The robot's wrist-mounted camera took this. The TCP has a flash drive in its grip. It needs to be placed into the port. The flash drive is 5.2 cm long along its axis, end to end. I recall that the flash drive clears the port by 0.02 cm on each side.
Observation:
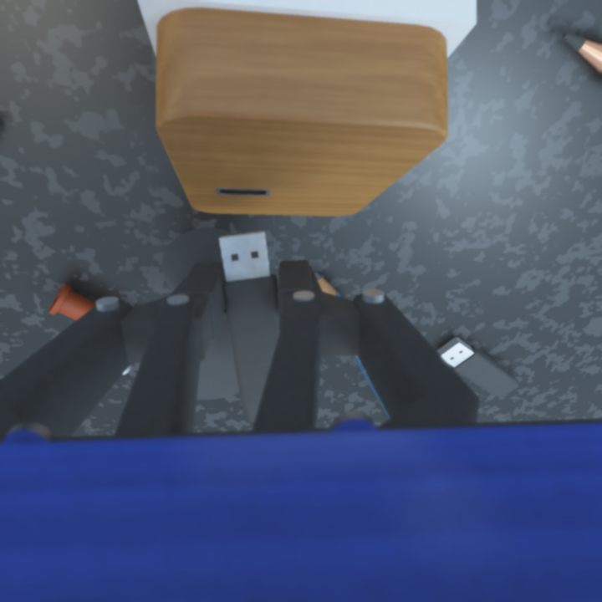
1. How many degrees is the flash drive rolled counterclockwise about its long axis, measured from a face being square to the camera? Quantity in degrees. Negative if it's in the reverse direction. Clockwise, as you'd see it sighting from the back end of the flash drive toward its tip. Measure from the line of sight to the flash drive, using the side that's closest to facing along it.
6
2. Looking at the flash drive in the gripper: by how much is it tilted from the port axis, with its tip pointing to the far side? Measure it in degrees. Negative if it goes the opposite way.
-12
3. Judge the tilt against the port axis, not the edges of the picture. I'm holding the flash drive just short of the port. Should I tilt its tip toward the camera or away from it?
Away from the camera.
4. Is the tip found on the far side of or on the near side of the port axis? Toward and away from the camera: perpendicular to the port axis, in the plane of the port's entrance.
near side
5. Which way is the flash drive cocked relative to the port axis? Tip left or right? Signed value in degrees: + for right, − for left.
-9
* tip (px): (242, 233)
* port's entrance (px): (243, 192)
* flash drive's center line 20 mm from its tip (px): (253, 306)
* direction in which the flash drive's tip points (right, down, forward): [-0.13, -0.97, -0.20]
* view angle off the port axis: 76 degrees
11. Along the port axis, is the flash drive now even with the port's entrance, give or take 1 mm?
no
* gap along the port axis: 12.0 mm
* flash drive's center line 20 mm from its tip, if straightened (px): (242, 309)
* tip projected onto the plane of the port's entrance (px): (242, 189)
